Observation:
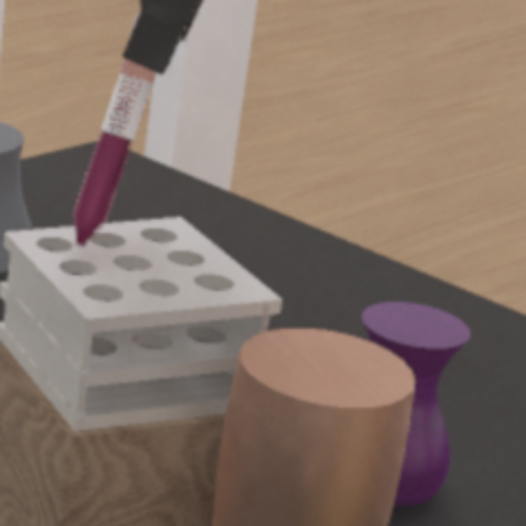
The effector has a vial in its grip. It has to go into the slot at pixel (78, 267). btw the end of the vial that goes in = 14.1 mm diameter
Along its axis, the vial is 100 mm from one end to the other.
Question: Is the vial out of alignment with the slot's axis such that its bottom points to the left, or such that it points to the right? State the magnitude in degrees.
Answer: left, 12 degrees
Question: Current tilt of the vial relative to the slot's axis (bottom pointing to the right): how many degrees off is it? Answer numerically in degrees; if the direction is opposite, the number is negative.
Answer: -12
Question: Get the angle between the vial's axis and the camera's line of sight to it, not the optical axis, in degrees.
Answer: 88 degrees
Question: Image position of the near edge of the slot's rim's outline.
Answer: (77, 275)
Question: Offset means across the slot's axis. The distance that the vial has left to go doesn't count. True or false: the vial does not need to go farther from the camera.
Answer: True
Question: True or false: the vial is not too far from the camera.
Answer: False
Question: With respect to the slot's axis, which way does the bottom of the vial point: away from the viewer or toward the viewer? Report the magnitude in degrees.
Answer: toward, 22 degrees
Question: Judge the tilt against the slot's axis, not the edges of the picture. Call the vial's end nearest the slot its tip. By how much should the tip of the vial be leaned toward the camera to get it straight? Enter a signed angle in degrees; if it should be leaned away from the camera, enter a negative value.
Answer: -22°
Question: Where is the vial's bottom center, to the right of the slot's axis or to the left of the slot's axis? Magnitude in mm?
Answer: left, 0.4 mm
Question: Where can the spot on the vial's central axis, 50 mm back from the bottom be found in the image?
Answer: (117, 134)
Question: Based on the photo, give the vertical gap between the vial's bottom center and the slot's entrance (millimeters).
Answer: 5.7 mm
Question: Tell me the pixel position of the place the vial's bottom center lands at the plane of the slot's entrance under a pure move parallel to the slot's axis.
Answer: (78, 258)
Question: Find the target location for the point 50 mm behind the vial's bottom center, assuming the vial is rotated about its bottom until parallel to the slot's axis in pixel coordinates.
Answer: (91, 136)
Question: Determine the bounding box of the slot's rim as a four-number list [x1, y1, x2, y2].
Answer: [58, 259, 97, 276]
